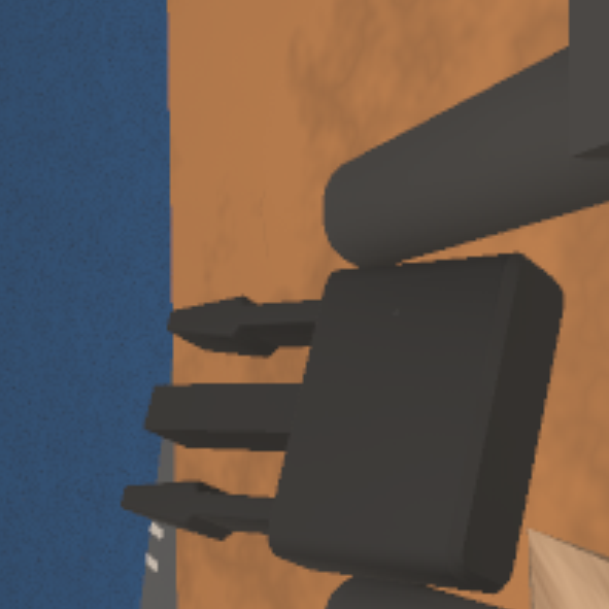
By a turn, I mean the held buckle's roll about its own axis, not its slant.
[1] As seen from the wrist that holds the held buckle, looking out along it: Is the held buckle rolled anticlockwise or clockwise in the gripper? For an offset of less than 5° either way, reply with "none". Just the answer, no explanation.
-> Clockwise
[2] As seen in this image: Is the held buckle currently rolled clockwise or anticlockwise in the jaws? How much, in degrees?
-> 19° clockwise
